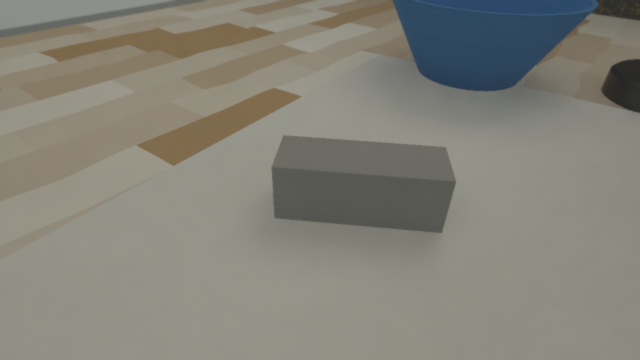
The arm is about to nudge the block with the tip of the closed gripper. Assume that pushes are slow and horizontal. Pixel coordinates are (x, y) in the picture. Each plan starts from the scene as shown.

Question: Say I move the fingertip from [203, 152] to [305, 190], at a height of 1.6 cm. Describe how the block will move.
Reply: It slides, and turns counterclockwise by about 10° (seen from above).

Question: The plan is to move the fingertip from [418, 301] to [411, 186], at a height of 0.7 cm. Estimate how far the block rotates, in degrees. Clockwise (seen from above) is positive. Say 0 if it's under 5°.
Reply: -42

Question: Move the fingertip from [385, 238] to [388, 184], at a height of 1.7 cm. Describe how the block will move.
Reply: It slides, and turns counterclockwise by about 25° (seen from above).
